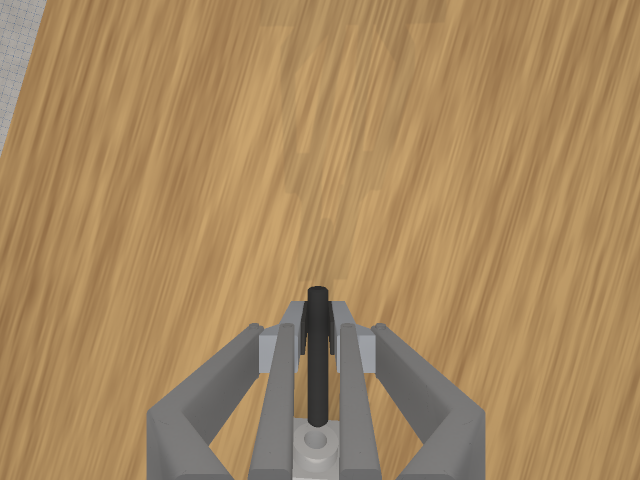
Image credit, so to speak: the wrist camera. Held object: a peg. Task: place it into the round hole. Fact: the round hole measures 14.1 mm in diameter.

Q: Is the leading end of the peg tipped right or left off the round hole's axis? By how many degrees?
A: right, 5°
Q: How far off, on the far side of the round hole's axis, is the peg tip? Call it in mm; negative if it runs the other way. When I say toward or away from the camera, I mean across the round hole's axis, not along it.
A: 2
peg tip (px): [317, 421]
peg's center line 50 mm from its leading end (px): [317, 339]
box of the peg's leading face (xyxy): [309, 415, 326, 427]
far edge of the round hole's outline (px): [316, 430]
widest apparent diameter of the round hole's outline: 23 px
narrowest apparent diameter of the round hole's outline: 18 px
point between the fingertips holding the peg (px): [317, 313]
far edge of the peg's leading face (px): [318, 415]
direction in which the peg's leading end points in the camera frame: [0.00, 1.00, 0.00]
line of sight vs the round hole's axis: 52°
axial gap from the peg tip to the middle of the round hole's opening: 10 mm
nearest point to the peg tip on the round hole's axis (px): [317, 423]
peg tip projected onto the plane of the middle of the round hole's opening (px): [316, 437]
